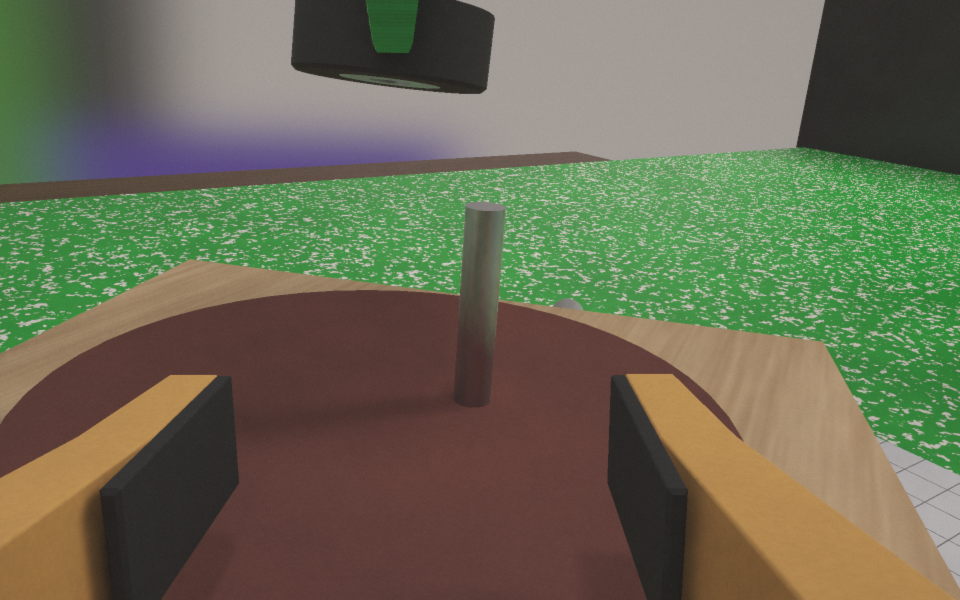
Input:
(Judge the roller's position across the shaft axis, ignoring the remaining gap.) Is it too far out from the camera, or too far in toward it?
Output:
Too far out from the camera, 10 mm.
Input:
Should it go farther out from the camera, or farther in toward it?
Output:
Farther in toward the camera, 10 mm.
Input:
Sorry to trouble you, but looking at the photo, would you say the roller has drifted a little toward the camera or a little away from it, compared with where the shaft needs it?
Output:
away
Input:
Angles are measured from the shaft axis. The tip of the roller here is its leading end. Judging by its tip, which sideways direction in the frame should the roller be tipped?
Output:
Right
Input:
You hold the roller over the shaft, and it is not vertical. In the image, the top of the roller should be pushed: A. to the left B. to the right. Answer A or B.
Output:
A
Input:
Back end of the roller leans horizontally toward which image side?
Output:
Right
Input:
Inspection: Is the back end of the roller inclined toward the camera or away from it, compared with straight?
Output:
The back end is inclined 8° away from the camera.
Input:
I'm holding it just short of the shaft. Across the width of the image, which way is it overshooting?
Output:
To the left.
